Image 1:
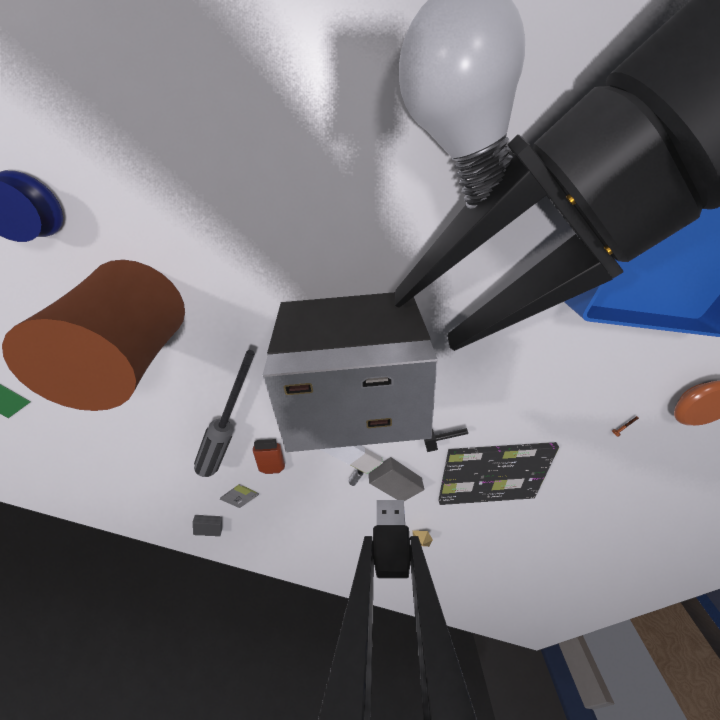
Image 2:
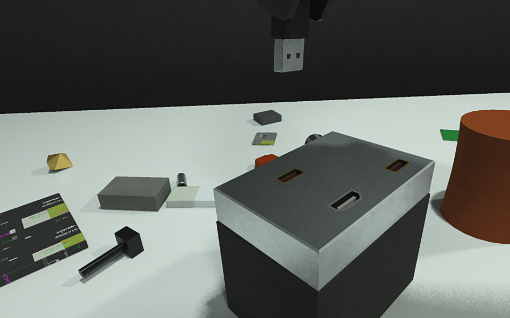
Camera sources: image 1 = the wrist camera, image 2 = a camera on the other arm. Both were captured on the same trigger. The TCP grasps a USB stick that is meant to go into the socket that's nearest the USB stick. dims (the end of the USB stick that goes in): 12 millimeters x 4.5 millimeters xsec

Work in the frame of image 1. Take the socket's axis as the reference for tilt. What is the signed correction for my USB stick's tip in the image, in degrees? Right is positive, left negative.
-6°
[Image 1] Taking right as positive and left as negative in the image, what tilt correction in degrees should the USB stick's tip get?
-6°
